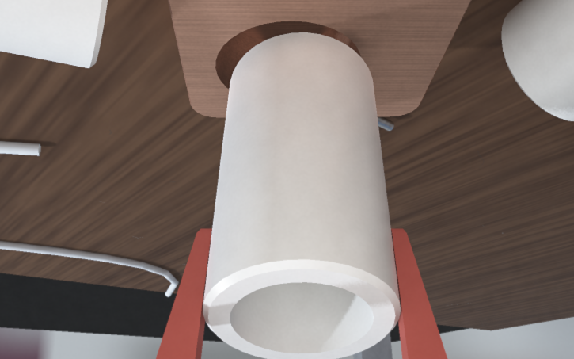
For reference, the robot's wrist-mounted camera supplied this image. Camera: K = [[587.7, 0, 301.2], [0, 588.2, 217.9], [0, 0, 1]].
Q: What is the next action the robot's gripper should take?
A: Swing the gripped pipe's tail end 2.0 degrees right and 19.6 degrees away from the camera, pivoting on its tip. Shift the gripped pipe 3.2 mm left and 3.0 mm toward the camera. Then slide it straight in.

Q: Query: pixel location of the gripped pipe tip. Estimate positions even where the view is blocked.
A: (301, 95)

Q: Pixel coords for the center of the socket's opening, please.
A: (288, 68)

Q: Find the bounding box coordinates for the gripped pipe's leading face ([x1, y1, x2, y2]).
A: [229, 32, 373, 147]

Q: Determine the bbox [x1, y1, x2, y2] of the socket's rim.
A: [215, 21, 361, 105]

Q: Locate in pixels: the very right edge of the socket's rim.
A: (361, 65)

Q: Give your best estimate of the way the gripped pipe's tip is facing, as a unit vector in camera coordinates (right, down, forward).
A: [0.00, -0.78, 0.63]

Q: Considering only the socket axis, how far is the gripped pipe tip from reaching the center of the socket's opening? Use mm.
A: 6.7 mm

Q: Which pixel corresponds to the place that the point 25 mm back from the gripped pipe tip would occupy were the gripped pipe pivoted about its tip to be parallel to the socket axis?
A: (305, 180)

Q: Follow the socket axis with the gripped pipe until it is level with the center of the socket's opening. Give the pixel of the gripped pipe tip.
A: (300, 74)
